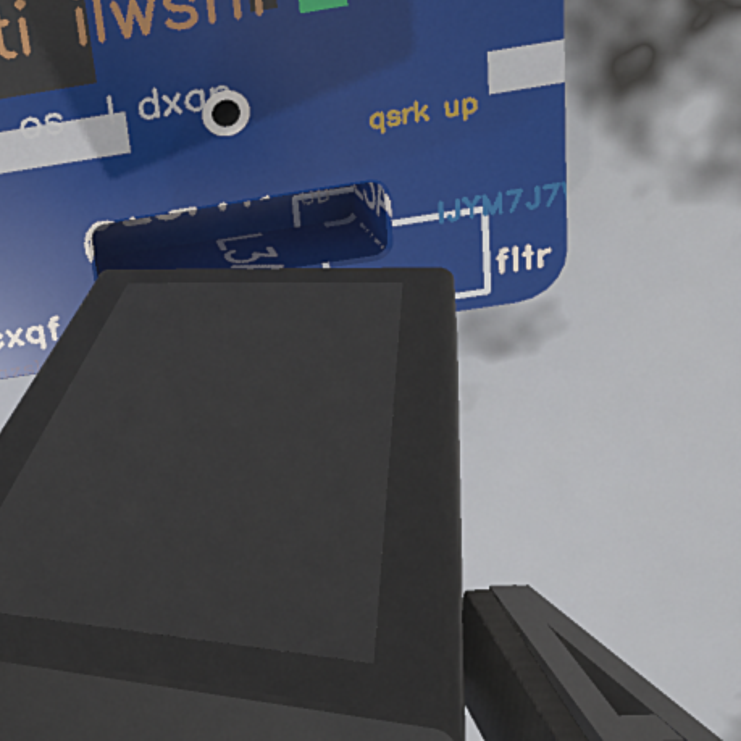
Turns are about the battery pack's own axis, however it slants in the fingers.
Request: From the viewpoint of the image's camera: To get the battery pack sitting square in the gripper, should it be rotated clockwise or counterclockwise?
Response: Clockwise
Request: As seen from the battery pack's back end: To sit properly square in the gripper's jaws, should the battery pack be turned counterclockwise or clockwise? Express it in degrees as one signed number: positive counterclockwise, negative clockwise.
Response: -8
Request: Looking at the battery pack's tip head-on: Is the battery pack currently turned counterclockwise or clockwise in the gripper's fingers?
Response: Clockwise
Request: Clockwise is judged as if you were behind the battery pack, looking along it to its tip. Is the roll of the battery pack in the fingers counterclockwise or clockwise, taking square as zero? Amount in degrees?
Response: Counterclockwise, 8 degrees
